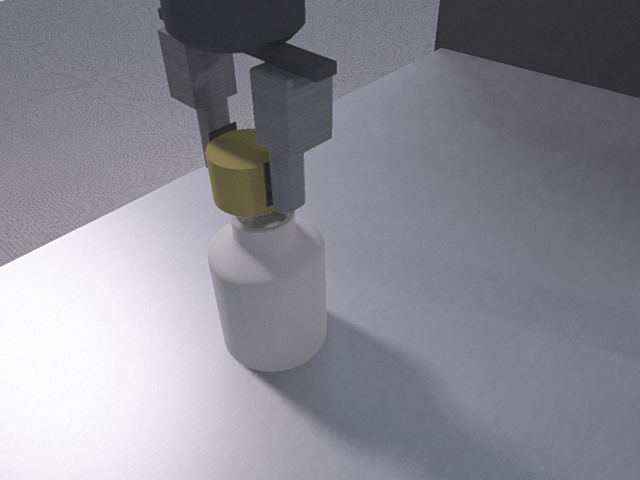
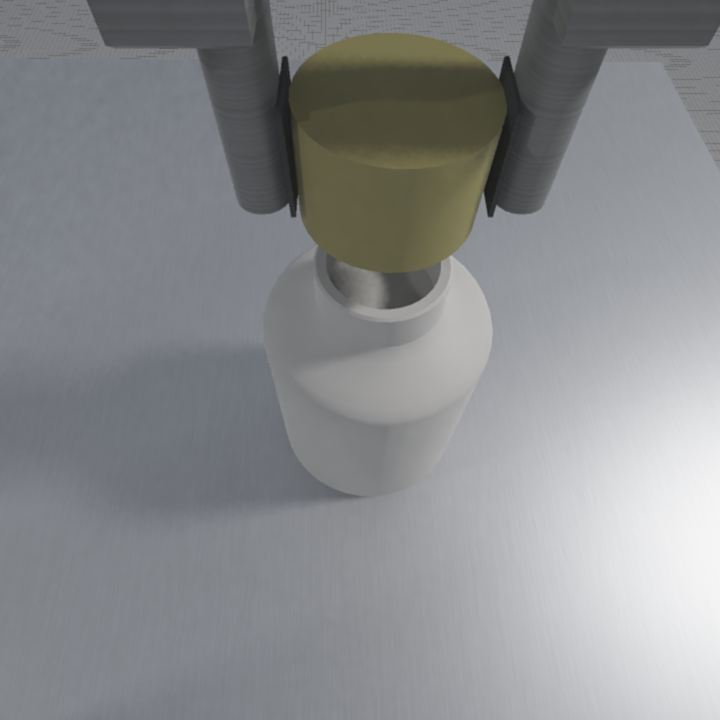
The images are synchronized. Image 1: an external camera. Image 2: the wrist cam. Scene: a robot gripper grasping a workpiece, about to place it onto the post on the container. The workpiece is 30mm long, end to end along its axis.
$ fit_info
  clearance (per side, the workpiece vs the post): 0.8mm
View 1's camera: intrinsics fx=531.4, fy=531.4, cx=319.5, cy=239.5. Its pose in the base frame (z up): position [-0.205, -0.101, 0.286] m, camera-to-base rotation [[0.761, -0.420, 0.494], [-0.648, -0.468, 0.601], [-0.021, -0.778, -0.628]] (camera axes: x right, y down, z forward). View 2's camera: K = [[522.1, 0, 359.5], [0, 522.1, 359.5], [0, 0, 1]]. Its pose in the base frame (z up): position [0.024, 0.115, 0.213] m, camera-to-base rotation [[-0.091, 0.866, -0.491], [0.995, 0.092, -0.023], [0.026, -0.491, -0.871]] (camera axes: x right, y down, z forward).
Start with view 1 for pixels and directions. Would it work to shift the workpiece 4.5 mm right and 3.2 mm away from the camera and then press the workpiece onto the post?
Yes. It's already straight, so go ahead.
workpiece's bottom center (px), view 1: (252, 194)
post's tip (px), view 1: (262, 212)
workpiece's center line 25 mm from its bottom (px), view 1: (247, 155)
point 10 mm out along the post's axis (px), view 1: (260, 198)
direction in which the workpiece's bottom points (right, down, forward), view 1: [0.02, 0.78, 0.63]
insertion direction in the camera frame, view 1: [0.02, 0.78, 0.63]
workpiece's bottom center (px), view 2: (387, 204)
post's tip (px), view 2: (383, 261)
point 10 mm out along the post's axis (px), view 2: (386, 236)
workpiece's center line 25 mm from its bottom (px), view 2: (396, 114)
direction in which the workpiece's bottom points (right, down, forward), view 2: [-0.03, 0.49, 0.87]
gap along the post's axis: 15.4 mm
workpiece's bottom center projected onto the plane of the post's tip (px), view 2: (383, 246)
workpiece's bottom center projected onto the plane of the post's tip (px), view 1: (255, 216)
